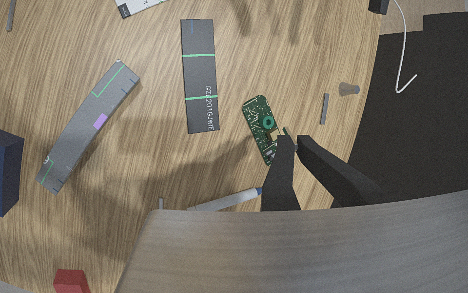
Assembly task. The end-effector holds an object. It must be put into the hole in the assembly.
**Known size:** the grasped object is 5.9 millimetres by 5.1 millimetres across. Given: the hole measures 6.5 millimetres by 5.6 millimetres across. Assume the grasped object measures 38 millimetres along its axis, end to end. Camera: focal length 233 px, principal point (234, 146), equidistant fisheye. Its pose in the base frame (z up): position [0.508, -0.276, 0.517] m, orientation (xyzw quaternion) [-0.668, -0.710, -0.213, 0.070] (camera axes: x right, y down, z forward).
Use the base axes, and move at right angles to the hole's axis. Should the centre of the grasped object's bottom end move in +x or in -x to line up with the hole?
-x
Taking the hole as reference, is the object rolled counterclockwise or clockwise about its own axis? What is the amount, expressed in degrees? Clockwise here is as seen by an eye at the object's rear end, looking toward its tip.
Can't tell exactly from this view: probably between 40° clockwise and 6° counterclockwise. A closer look or another angle would help.
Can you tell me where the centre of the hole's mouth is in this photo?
(268, 122)
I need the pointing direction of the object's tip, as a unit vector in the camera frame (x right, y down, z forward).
[0.01, -0.41, 0.91]
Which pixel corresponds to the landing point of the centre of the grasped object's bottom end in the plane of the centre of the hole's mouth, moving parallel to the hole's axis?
(266, 124)
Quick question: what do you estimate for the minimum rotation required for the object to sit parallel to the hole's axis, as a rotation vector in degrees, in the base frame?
[-22, -14, 0]
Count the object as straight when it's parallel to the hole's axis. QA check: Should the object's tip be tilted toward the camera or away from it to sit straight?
The tip should be tilted 20° toward the camera.
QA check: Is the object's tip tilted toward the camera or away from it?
The tip is tilted 20° away from the camera.
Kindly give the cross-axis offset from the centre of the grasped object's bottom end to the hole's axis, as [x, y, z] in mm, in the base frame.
[-2.1, 1.7, 0.0]
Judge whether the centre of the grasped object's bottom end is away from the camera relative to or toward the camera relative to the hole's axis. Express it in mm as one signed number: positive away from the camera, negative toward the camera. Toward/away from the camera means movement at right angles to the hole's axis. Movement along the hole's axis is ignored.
-1.4
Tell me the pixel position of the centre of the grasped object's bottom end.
(285, 129)
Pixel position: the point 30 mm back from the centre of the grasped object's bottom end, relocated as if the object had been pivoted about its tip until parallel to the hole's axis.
(308, 135)
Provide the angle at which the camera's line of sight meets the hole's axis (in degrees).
32°
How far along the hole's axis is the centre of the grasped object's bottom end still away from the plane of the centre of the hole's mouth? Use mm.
31.5 mm
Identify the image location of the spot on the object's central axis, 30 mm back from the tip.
(293, 143)
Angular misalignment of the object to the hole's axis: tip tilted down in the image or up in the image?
up
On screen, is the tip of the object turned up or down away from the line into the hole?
up
